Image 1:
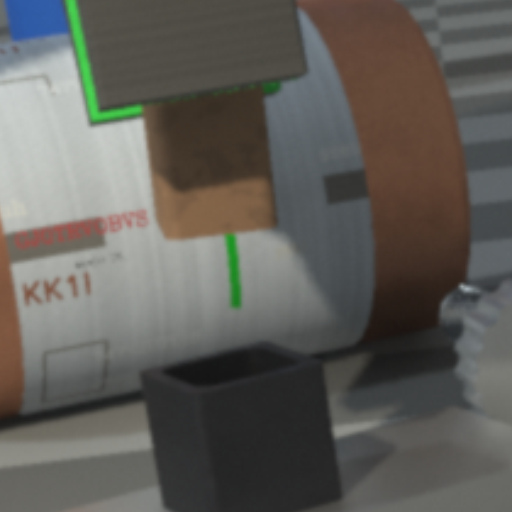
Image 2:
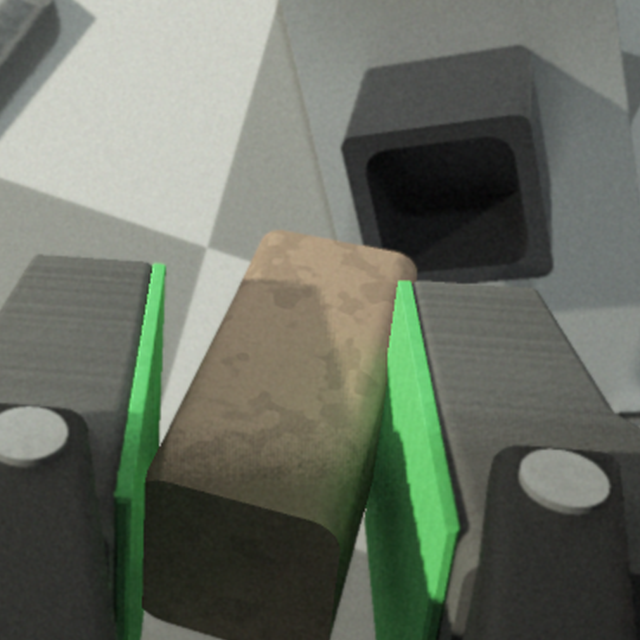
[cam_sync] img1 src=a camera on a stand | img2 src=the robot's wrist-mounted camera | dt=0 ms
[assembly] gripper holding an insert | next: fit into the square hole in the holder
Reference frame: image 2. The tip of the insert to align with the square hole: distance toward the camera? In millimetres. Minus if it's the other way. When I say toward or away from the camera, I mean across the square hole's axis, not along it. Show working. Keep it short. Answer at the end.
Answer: Image 2: leading end at (332, 305), square hole at (446, 207)
Image 1: leading end at (216, 221), square hole at (230, 366)
Let g be the gap along the axis, d the offset away from image 2's camera, and s the offset to the right in image 2
s ≈ -8.7 mm
In image 2 it looks 9.9 mm out along the axis: 0.48 g + 0.87 d + 0.06 s = 9.9
In image 1 it looks 17.7 mm out along the axis: 0.97 g + 0.01 d + 0.23 s = 17.7
Solving: g = 20.3 mm, d = 0.8 mm
Final answer: 0.8
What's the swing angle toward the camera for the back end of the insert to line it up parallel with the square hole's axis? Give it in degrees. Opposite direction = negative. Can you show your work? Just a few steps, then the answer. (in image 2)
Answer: If it were straight, the insert would be seen about 34° from end-on
It's seen about 37° from end-on
Its back end leans 37 - 34 = 3° away from the camera, so its leading end points toward the camera
Final answer: 3
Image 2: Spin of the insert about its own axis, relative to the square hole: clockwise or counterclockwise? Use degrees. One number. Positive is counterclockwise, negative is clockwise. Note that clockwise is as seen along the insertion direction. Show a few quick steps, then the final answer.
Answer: Across its leading end, its midline runs from (257, 289) to (410, 322)
Matched to the square hole, that would run from (259, 308) to (409, 302)
So it's rolled about 17° clockwise
Final answer: -17
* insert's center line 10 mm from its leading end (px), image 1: (206, 141)
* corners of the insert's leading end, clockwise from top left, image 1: (154, 216), (263, 202), (280, 227), (166, 241)
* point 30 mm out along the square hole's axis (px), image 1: (192, 134)
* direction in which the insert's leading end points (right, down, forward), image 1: [0.06, 0.93, 0.37]
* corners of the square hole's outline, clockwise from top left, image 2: (360, 152), (511, 133), (532, 262), (388, 275)
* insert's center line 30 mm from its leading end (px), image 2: (240, 551)
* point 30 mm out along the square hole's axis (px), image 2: (424, 386)
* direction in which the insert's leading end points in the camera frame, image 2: [0.36, -0.48, 0.80]
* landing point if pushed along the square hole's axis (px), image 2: (359, 198)
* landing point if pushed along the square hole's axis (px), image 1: (242, 381)
